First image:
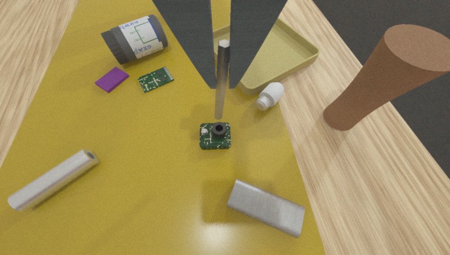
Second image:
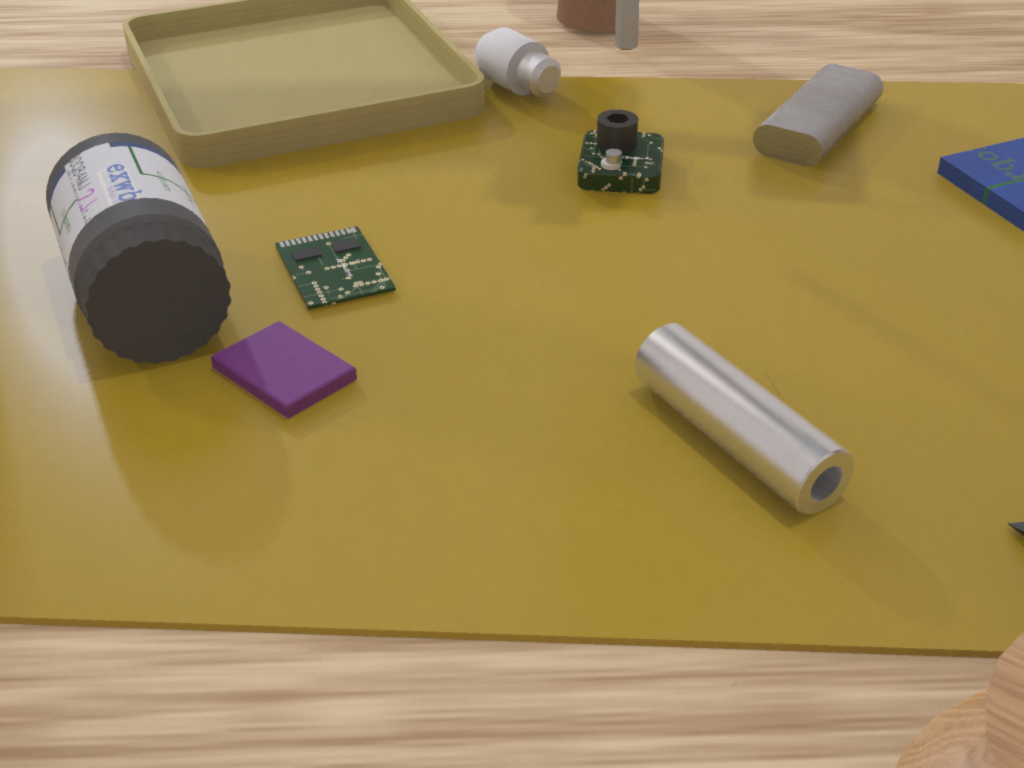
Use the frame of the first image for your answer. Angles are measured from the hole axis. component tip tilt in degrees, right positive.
-5

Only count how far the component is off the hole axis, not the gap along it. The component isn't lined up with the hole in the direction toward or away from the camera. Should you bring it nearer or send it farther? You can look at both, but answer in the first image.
Farther
